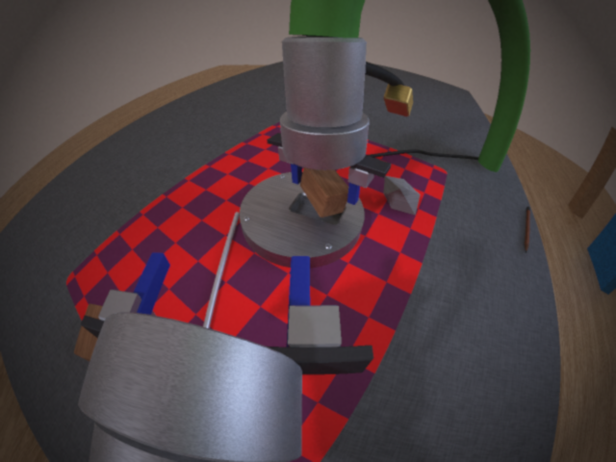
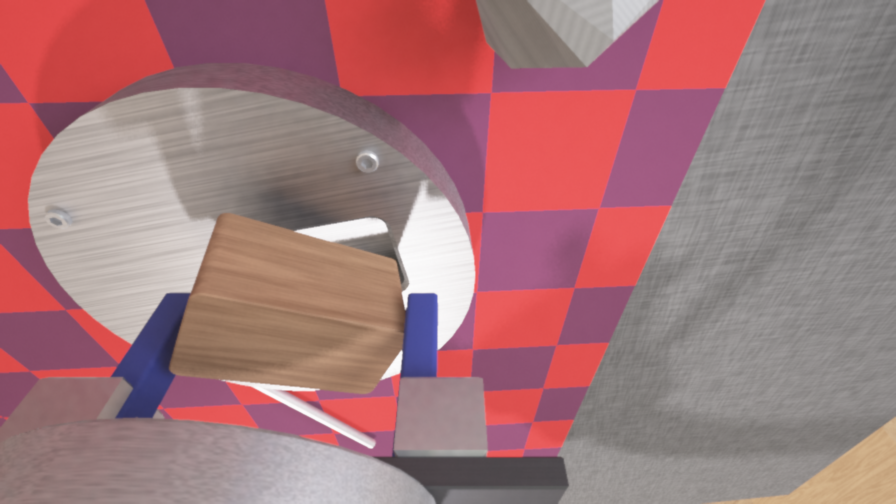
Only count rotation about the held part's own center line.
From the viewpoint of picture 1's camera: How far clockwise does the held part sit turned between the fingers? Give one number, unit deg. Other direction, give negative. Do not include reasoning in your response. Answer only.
+31
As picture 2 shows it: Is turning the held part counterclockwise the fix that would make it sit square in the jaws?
yes
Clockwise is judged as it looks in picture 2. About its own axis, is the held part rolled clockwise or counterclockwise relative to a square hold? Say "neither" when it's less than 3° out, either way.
clockwise
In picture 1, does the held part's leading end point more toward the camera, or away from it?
away
